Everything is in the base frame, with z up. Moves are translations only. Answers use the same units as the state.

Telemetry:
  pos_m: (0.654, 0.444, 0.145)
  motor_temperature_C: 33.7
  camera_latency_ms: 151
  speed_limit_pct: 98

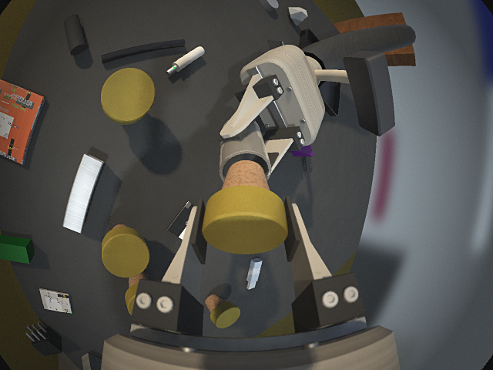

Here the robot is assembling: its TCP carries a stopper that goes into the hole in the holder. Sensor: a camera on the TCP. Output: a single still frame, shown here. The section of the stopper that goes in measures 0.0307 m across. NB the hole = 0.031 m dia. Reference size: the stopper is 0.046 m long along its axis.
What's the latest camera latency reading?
151 ms

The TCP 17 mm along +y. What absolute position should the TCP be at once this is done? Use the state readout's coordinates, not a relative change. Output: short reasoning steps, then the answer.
Now at (0.654, 0.444, 0.145)
Move by (0.000, 0.017, 0.000)
x: 0.654 + 0.000 = 0.654
y: 0.444 + 0.017 = 0.461
z: 0.145 + 0.000 = 0.145
=> (0.654, 0.461, 0.145)
